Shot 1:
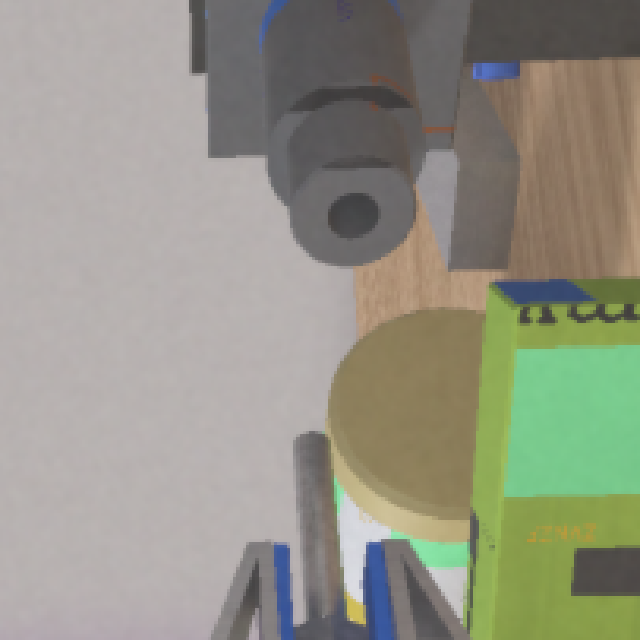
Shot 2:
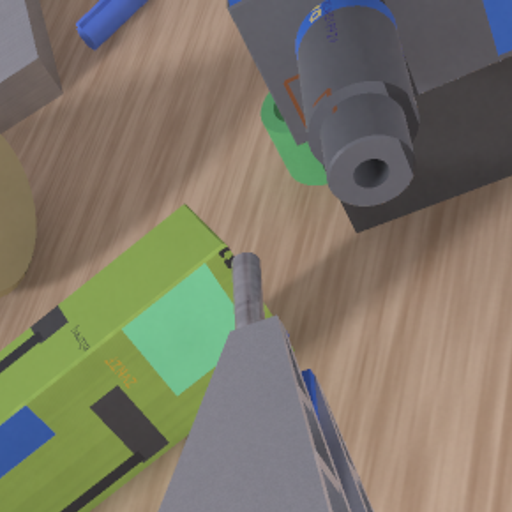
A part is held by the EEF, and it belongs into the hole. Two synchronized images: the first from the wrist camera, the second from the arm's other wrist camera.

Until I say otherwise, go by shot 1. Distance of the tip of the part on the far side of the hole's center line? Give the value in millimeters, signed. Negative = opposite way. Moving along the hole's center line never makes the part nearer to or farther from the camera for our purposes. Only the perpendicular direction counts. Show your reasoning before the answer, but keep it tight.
Shot 1: leading end at (311, 442), hole at (353, 216)
Shot 2: leading end at (245, 260), hole at (371, 173)
Let g be the gap along the axis, d the offset away from shot 1's camera, and s the offset to the right in shot 1
s ≈ -6.8 mm
In shot 1 it looks 22.2 mm out along the axis: 0.57 g + 0.82 d + 0.03 s = 22.2
In shot 2 it looks -19.6 mm across the axis (right is positive): -0.95 d + 0.31 s = -19.6
Solving: g = 12.8 mm, d = 18.4 mm
Final answer: +18.4
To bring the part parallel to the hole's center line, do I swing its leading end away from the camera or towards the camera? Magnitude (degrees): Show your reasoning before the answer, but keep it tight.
If it were straight, the part would be seen about 44° from end-on
It's seen about 44° from end-on
Its rear end leans 44 - 44 = 0°
Final answer: 0 deg
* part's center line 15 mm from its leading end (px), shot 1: (320, 546)
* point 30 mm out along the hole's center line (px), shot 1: (379, 418)
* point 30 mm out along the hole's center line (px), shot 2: (399, 322)
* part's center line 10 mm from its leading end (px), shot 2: (249, 310)
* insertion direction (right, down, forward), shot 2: [0.01, -0.80, 0.60]
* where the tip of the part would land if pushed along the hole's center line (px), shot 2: (241, 202)
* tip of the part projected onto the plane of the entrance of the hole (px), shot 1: (304, 363)
